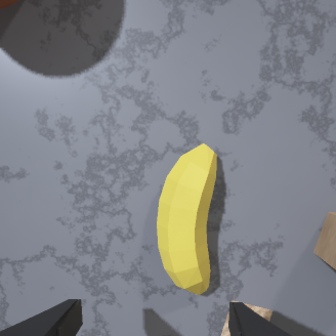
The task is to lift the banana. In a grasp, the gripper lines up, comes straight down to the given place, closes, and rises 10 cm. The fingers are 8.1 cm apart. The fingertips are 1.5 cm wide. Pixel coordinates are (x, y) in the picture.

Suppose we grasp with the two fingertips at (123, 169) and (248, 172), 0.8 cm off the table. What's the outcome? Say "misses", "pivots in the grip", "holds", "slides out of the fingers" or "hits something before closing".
holds
